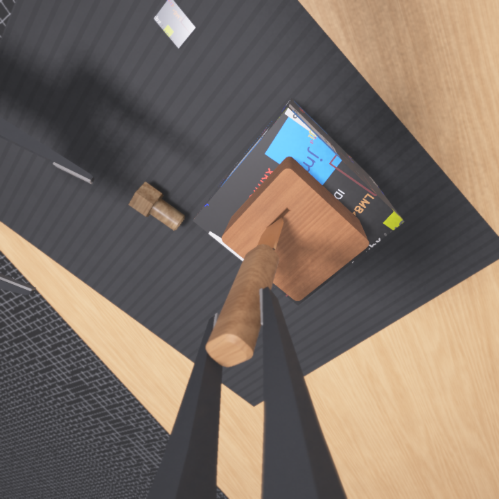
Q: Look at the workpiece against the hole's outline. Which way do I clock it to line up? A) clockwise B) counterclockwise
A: B

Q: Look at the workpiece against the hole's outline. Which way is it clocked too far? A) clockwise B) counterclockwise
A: A

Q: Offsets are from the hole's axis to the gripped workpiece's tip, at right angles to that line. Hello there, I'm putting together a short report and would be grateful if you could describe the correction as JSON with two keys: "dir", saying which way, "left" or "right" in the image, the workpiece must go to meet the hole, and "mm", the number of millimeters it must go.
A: {"dir": "right", "mm": 2}

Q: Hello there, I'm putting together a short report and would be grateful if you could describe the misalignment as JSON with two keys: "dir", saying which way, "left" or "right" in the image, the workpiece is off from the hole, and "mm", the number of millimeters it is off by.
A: {"dir": "left", "mm": 2}

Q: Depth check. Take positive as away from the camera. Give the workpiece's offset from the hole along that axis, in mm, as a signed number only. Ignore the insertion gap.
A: +2

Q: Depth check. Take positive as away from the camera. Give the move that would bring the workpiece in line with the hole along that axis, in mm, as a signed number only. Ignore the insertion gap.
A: -2

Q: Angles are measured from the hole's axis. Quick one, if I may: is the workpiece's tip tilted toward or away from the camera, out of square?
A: Toward

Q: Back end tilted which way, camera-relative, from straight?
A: Away from the camera.

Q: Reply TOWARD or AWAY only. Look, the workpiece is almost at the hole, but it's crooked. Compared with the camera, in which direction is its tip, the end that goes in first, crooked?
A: TOWARD

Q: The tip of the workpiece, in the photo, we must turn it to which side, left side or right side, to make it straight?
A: left

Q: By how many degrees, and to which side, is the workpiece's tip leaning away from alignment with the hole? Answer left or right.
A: 5 degrees, right

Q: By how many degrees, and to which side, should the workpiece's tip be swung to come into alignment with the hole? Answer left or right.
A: 5 degrees, left

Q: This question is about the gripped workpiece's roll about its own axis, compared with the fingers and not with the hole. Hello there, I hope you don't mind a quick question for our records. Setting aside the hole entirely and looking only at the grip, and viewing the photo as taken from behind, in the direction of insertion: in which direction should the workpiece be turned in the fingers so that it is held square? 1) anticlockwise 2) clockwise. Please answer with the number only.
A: 2

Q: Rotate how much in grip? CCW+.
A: -8°
